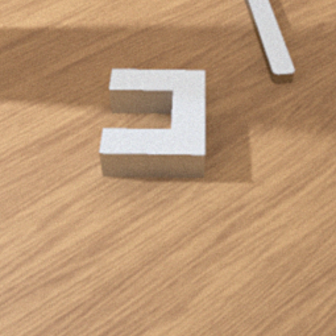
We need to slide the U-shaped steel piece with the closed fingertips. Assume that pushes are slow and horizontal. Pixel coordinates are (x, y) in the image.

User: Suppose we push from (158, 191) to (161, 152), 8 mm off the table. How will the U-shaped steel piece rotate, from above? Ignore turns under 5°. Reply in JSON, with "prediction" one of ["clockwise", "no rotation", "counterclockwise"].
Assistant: {"prediction": "no rotation"}
